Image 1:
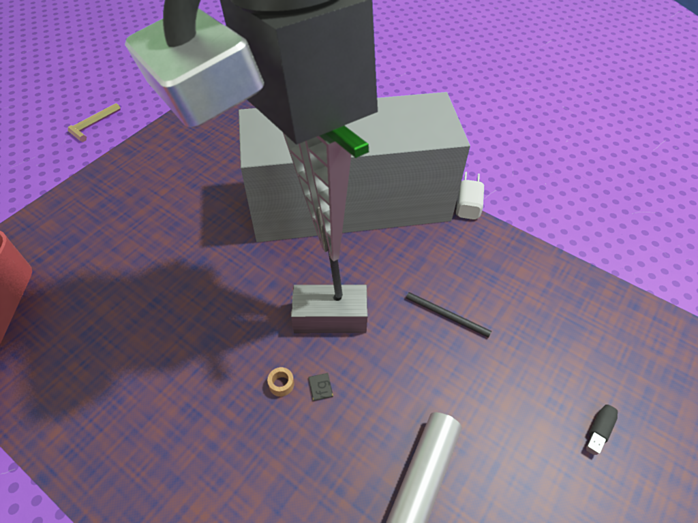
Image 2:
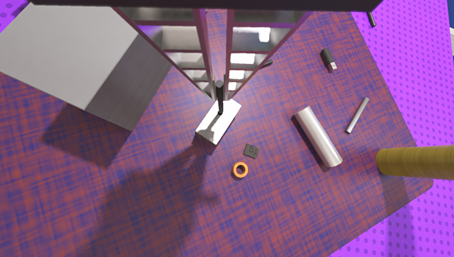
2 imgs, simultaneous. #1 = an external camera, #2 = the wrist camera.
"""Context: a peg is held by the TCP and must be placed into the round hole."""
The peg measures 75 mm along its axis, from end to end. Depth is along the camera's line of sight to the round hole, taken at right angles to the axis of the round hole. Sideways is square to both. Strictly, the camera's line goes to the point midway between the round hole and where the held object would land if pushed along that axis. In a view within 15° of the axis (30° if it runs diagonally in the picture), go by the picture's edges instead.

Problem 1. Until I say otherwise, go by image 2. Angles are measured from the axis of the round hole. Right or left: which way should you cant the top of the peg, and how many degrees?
Right, 9 degrees
